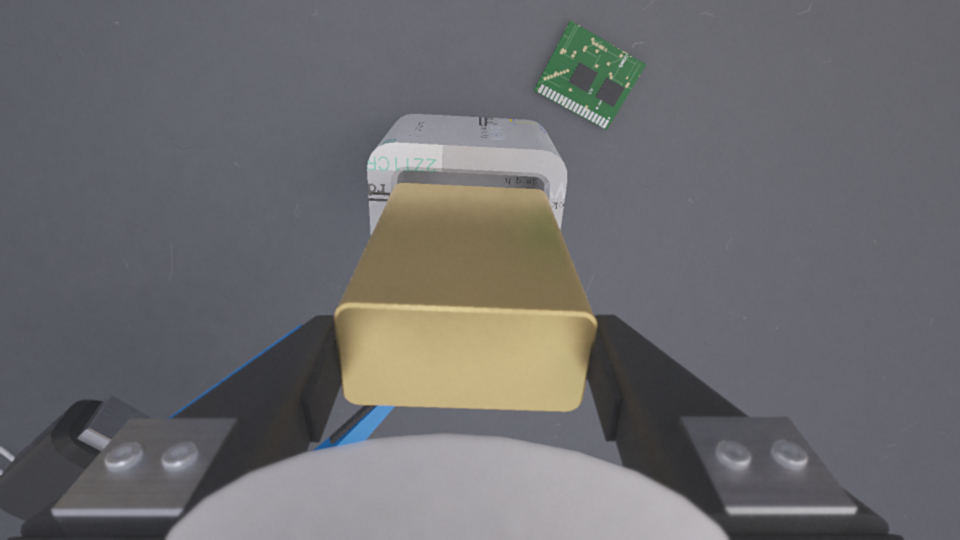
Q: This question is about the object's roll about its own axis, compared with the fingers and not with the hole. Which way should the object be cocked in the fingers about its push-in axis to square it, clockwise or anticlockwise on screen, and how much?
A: anticlockwise, 3°
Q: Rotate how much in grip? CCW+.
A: +3°
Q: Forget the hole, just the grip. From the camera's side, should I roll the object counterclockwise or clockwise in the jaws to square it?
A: counterclockwise
